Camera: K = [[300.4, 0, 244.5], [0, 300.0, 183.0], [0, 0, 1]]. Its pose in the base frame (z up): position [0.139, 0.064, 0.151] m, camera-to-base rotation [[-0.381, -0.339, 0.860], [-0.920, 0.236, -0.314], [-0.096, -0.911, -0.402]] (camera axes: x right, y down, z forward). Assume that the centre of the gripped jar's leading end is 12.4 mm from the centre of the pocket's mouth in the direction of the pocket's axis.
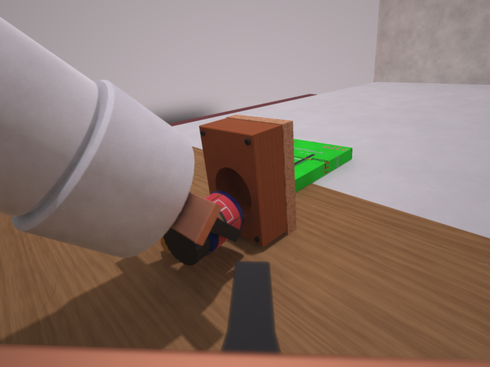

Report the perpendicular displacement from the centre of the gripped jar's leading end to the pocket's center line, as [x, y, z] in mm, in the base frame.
[5.7, 2.2, 9.6]
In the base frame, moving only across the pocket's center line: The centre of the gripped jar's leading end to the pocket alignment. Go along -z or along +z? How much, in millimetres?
+z, 10 mm
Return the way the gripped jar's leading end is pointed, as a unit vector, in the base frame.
[0.51, -0.86, 0.00]
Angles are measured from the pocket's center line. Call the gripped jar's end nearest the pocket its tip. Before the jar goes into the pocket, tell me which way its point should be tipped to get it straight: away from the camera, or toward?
Toward
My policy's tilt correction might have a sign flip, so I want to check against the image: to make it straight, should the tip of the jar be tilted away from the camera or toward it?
The tip should be tilted toward the camera.
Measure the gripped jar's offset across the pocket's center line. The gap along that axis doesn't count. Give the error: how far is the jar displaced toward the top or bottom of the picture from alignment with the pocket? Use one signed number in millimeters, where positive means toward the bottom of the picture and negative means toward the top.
+11 mm
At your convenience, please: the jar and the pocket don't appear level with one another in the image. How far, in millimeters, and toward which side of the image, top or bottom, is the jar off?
Toward the bottom, 11 mm
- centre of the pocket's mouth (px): (232, 192)
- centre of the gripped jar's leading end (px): (227, 210)
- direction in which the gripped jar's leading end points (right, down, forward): [0.59, -0.38, 0.71]
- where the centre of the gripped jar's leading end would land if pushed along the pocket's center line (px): (238, 205)
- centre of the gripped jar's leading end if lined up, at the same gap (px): (220, 198)
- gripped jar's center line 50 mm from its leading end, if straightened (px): (173, 239)
